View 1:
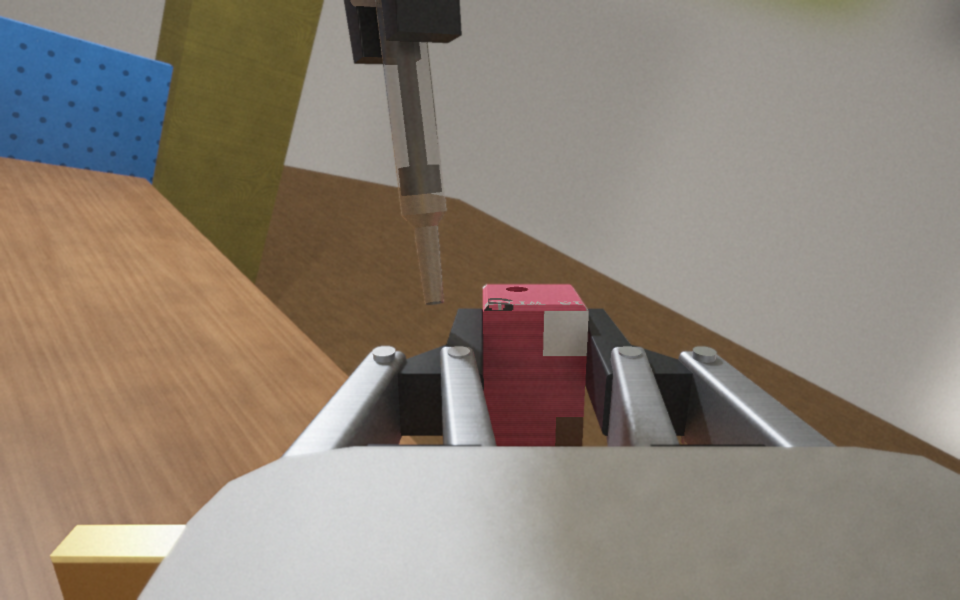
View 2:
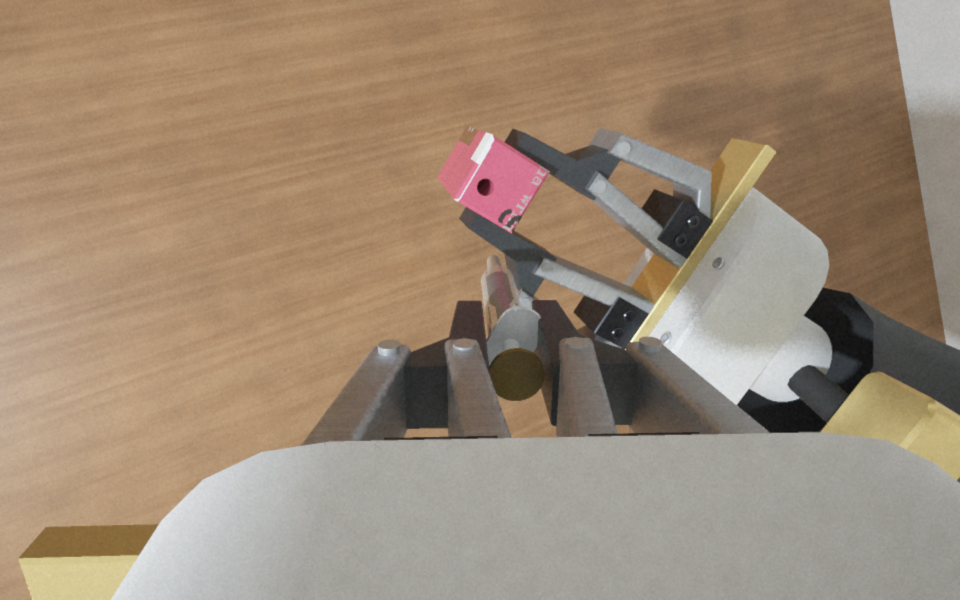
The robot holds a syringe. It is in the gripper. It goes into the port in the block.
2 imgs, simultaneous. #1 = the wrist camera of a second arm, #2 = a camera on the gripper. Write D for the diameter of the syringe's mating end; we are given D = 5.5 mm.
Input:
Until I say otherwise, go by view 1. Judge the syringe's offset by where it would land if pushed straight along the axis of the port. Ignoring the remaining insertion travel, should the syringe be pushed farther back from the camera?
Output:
Yes.
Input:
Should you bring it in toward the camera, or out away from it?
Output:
Out away from it
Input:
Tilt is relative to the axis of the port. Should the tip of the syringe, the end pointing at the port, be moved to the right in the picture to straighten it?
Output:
No
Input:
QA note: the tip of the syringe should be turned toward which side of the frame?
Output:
Left
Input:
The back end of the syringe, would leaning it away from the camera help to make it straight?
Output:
No
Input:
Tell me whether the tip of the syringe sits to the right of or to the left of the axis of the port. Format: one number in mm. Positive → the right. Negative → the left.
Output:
-20.1
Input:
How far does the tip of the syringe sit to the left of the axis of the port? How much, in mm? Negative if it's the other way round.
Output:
20.1
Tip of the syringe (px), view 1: (434, 303)
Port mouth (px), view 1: (517, 289)
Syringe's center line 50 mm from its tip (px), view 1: (408, 77)
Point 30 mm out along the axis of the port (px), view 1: (519, 169)
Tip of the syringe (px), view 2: (493, 261)
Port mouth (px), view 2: (485, 187)
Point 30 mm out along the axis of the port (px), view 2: (504, 202)
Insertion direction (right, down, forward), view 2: [-0.17, -0.32, 0.93]
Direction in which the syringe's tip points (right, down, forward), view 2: [-0.04, -0.36, 0.93]
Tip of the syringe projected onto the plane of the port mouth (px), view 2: (493, 260)
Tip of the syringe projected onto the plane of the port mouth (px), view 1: (434, 304)
